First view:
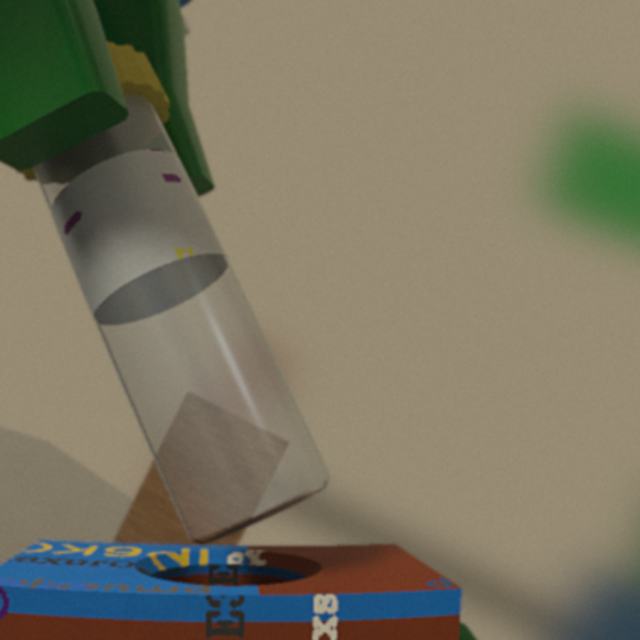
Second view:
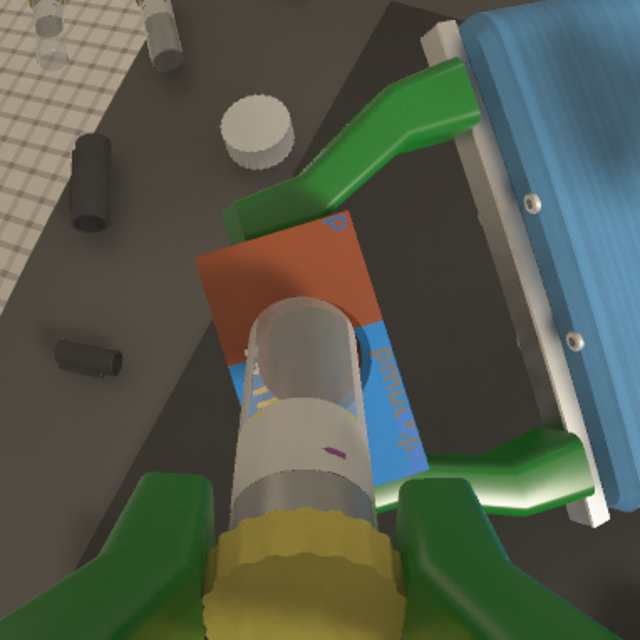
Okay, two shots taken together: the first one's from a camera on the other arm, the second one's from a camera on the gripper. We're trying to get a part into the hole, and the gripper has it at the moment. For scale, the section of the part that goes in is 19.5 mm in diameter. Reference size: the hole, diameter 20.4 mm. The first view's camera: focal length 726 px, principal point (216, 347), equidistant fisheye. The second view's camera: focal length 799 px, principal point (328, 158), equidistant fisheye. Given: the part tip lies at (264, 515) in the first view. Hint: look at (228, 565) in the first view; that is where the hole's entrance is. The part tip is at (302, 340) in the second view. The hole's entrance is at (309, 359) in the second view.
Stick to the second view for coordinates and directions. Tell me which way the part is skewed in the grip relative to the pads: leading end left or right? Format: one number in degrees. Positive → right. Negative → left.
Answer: -1
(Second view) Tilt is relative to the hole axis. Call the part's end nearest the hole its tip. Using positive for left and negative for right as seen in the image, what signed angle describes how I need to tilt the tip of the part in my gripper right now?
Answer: -2°
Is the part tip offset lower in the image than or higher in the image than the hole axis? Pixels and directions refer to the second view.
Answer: Higher
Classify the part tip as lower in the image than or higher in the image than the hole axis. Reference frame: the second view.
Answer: Higher
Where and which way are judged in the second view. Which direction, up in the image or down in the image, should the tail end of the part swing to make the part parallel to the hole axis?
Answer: Up
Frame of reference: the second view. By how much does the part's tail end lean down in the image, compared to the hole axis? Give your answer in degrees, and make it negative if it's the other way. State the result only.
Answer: 26
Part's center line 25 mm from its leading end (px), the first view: (183, 339)
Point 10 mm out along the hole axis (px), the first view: (229, 488)
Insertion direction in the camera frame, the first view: [-0.01, 0.99, -0.10]
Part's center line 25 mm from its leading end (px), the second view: (302, 421)
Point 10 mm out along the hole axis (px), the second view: (307, 366)
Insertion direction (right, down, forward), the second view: [0.00, 0.13, 0.99]
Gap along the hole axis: 7 mm
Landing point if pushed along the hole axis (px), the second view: (303, 337)
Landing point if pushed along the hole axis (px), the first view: (263, 566)
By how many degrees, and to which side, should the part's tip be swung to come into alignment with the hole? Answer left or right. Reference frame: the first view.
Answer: 25 degrees, left
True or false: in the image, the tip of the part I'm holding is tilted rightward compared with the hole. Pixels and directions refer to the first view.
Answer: True
